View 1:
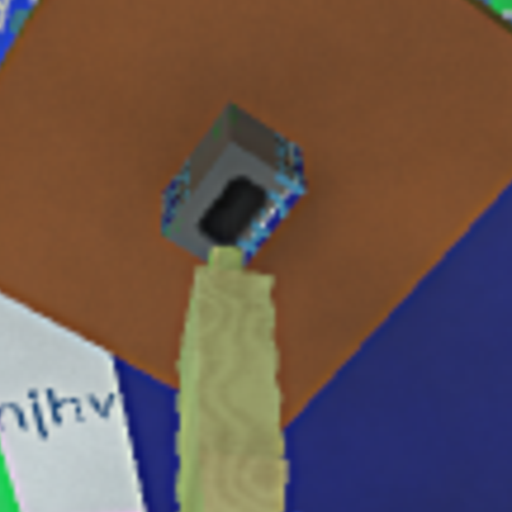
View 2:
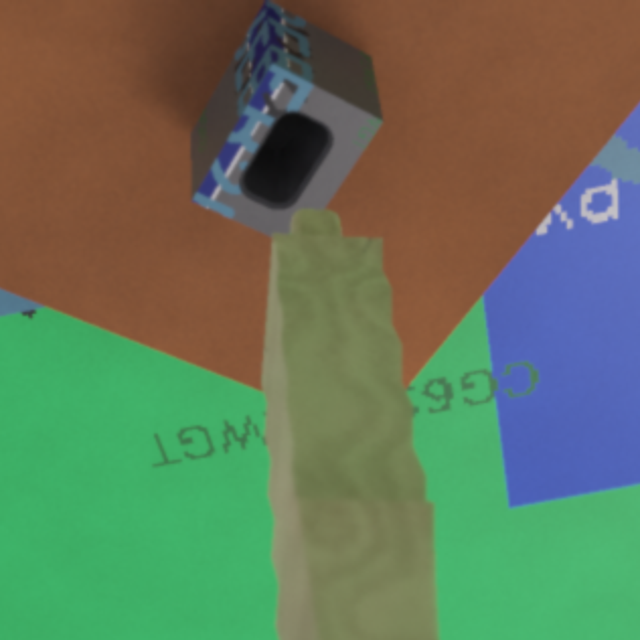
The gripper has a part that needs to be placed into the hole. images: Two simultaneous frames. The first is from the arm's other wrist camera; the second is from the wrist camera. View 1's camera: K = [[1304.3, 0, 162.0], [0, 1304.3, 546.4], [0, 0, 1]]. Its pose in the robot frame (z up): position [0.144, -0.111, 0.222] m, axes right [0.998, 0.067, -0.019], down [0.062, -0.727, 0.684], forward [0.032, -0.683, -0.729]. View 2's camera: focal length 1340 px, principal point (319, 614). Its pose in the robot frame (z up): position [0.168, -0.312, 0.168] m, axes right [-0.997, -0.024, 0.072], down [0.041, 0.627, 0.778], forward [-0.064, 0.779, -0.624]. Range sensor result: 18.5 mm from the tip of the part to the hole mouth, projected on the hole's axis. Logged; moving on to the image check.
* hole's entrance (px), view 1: (232, 212)
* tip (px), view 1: (222, 273)
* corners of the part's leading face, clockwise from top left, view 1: (211, 244), (244, 249), (232, 301), (201, 297)
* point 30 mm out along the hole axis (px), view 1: (236, 311)
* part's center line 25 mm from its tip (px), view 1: (225, 375)
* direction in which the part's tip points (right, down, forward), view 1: [0.02, -0.73, 0.68]
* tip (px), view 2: (312, 249)
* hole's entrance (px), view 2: (285, 162)
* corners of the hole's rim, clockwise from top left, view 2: (285, 109), (335, 134), (285, 211), (237, 188)
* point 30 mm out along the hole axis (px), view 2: (301, 320)
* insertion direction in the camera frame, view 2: [-0.07, -0.78, 0.62]
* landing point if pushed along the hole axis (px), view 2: (301, 156)
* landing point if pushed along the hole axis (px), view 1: (220, 215)
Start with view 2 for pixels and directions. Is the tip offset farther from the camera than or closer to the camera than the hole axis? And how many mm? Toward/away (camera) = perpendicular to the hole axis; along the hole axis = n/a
0 mm
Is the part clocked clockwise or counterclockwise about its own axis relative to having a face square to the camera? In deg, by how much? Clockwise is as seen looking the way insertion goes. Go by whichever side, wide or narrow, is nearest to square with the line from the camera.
11 degrees clockwise
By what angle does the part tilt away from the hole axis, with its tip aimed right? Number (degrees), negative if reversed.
0
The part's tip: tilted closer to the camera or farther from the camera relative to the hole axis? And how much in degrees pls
4 degrees farther
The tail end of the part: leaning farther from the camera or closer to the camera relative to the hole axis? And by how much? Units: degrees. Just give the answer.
4 degrees closer
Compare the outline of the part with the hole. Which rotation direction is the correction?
Clockwise
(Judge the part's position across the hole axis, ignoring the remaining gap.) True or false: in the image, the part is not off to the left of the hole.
True
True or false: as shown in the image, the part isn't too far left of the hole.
True
